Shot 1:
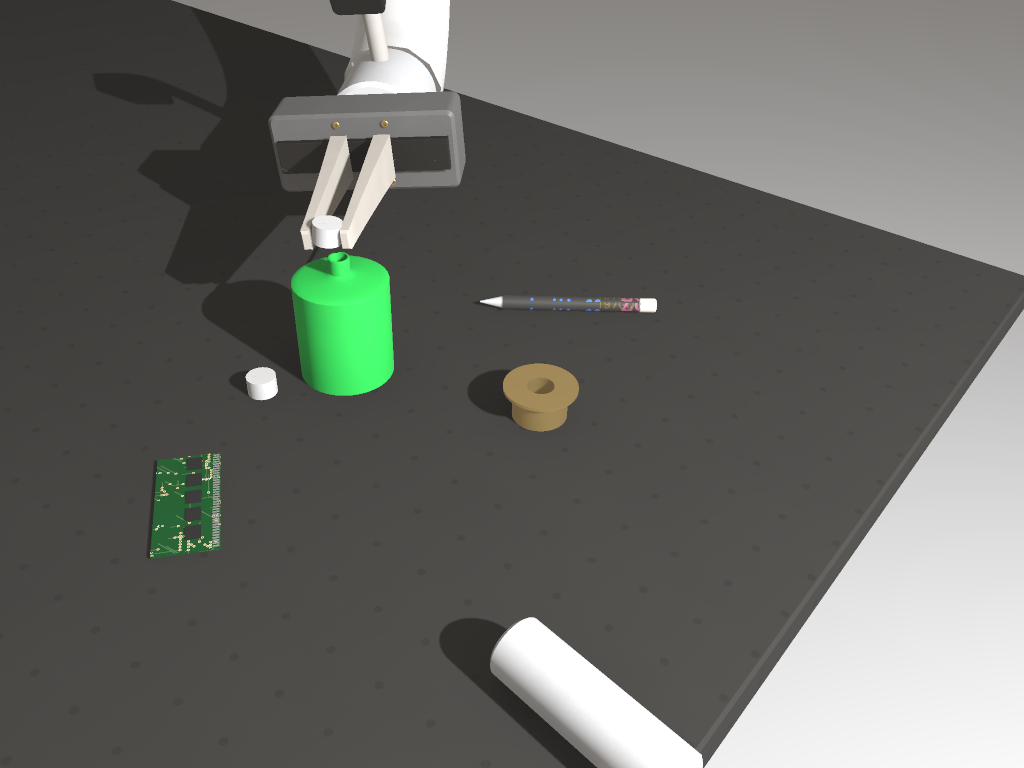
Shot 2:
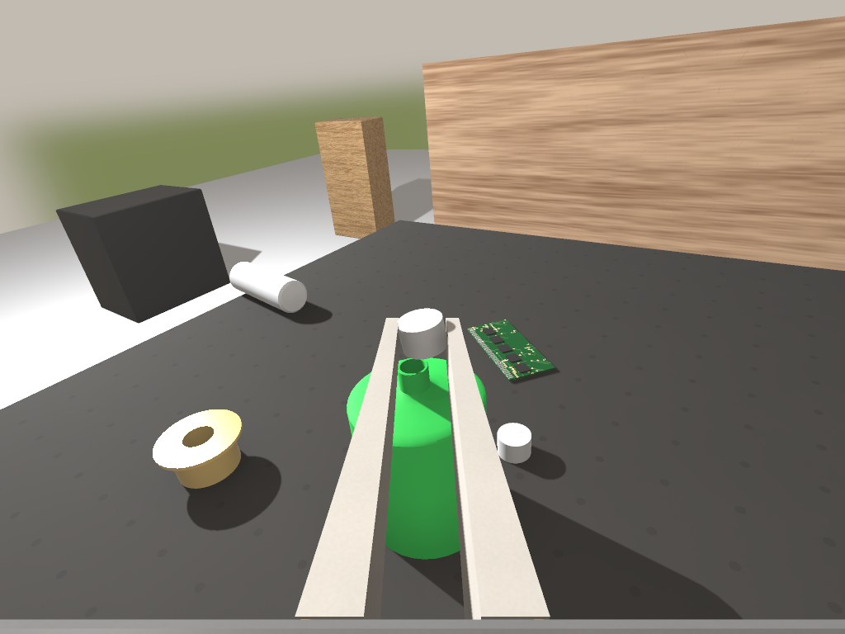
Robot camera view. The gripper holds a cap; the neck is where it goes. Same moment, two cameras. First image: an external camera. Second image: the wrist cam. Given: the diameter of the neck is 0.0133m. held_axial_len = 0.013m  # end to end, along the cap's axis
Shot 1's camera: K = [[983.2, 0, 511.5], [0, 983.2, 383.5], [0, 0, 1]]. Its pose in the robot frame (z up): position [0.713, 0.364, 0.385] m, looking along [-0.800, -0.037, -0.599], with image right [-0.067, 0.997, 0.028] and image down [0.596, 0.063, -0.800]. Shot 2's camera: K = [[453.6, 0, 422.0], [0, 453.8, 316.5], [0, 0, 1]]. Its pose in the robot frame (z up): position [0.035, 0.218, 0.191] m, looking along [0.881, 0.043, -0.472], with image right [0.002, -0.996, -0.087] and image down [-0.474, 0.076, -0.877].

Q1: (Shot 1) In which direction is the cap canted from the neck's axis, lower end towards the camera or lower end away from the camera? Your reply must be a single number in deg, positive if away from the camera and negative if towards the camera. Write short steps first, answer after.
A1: Lower end at (327, 241)
10 mm back along its center line: (327, 226)
If it were straight, that would be at (326, 226)
The difference has a component of 0.2 px towards the camera
At about 0.78 px/mm, that's 0.2 / 0.78 = 0.3 mm
Its top leans asin(0.3 / 10) = 2° that way, so its lower end points away from the camera
=> 2
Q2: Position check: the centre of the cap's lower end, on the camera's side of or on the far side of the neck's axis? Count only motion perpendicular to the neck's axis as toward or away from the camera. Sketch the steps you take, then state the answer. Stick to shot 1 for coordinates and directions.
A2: Shot 1: lower end at (327, 241), neck at (338, 257)
Shot 2: lower end at (425, 346), neck at (412, 366)
Let g be the gap along the axis, d the offset away from shot 1's camera, and s the offset to the right in shot 1
s ≈ -5.7 mm
In shot 1 it looks 9.9 mm out along the axis: 0.87 g + 0.49 d = 9.9
In shot 2 it looks 7.1 mm out along the axis: 0.83 g - 0.55 d - 0.09 s = 7.1
Solving: g = 9.8 mm, d = 2.8 mm
=> Far side
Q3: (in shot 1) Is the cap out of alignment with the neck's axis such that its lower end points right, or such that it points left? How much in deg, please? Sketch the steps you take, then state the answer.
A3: Lower end at (327, 241)
10 mm back along its center line: (327, 226)
If it were straight, that would be at (326, 226)
The difference has a component of 1.8 px right
At about 1.69 px/mm, that's 1.8 / 1.69 = 1.1 mm
Its top leans asin(1.1 / 10) = 6° that way, so its lower end points left
=> Left, 6°
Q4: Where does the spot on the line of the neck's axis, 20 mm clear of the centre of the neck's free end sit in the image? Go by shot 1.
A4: (335, 227)
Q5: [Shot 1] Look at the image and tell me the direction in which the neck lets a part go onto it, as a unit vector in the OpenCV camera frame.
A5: [-0.03, 0.80, 0.60]
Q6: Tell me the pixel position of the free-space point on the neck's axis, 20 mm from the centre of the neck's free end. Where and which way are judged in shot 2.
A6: (407, 324)
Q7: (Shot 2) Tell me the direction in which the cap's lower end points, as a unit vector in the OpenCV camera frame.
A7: [0.19, 0.86, 0.47]
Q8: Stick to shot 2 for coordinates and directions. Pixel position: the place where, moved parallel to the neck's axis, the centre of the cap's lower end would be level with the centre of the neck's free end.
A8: (427, 366)
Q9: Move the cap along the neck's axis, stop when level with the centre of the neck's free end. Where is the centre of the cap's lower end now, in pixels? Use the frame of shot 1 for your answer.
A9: (328, 255)
